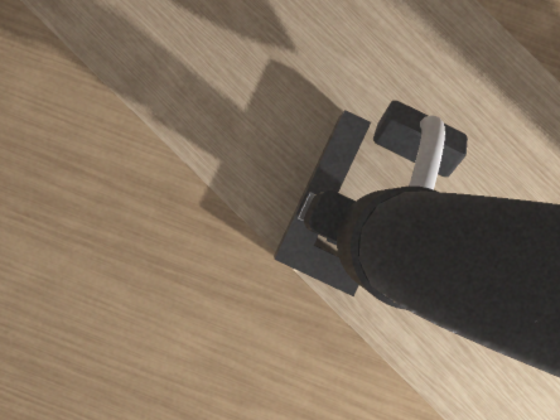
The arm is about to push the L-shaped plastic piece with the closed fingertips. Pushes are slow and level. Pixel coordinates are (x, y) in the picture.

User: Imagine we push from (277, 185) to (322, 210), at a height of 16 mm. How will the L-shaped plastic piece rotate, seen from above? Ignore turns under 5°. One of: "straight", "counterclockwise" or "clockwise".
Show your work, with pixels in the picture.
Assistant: In the picture, it goes mostly right.
The center of mass is at (323, 211).
The push's line passes through the center of mass.
Pushing right, through the center of mass, slides it with almost no turn.
Answer: straight
